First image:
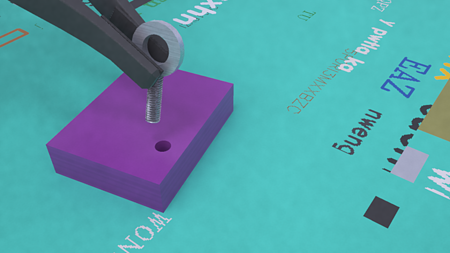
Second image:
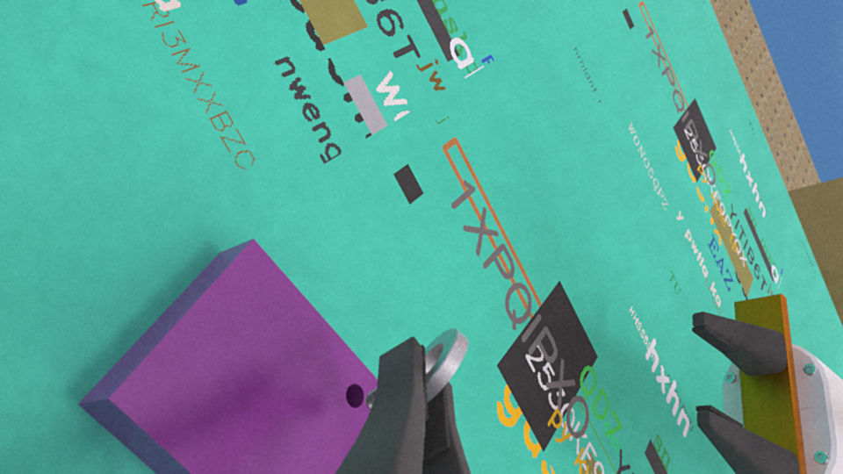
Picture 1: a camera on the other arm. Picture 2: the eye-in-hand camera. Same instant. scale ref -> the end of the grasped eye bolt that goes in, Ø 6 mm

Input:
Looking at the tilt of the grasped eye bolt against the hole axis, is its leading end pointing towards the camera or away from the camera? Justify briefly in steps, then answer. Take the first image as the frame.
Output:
If it were straight, the grasped eye bolt would be seen about 50° from end-on
It's seen about 65° from end-on
Its tail end leans 65 - 50 = 15° away from the camera, so its leading end points towards the camera
Answer: Towards
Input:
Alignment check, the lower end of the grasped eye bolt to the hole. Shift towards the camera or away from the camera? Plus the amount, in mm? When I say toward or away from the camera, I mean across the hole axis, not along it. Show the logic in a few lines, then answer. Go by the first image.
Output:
The first image: leading end at [152, 120], hole at [162, 146]
The second image: leading end at [374, 401], hole at [355, 395]
Let g be the gap along the axis, d the offset away from the first image's camera, and s the offset to the right in the first image
s ≈ -2.8 mm
In the first image it looks 10.8 mm out along the axis: 0.73 g + 0.68 d + 0.01 s = 10.8
In the second image it looks 5.1 mm out along the axis: 0.65 g - 0.75 d + 0.13 s = 5.1
Solving: g = 12.0 mm, d = 3.1 mm
Answer: Towards, 3.1 mm
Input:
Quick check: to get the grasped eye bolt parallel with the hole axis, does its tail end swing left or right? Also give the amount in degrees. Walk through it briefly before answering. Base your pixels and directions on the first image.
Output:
Leading end at [152, 120]
30 mm back along its center line: [157, 48]
If it were straight, that would be at [143, 56]
The difference has a component of 15.4 px right
At about 2.75 px/mm, that's 15.4 / 2.75 = 5.6 mm
Its tail end leans asin(5.6 / 30) = 11° that way, so its leading end points left
Answer: Left, 11°
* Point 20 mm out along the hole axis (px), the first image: [158, 108]
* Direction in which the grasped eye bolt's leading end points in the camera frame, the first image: [-0.13, 0.89, 0.43]
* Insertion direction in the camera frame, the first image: [0.00, 0.75, 0.66]
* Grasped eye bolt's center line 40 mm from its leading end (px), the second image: [457, 352]
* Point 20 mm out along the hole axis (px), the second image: [404, 389]
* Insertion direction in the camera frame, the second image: [-0.72, 0.23, 0.66]
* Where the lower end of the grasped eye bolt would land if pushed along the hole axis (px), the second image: [346, 404]
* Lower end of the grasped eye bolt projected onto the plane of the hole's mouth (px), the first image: [155, 141]
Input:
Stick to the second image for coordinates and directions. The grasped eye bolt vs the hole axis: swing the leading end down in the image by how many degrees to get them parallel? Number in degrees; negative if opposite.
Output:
-13
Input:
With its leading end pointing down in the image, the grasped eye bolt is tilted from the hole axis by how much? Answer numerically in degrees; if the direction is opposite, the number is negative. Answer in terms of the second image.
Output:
13
